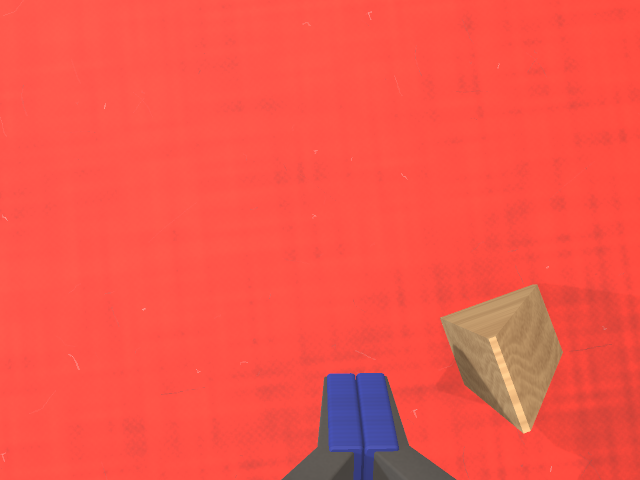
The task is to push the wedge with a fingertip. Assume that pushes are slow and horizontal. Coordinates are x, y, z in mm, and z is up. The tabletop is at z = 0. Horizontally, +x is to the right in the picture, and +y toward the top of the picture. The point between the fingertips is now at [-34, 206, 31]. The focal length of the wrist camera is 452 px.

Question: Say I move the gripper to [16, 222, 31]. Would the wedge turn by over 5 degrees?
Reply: Yes

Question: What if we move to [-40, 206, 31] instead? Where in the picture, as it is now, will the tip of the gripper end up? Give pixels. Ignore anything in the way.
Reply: [334, 397]

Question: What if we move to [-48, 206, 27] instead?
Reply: [307, 393]

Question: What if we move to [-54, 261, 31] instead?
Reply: [288, 214]
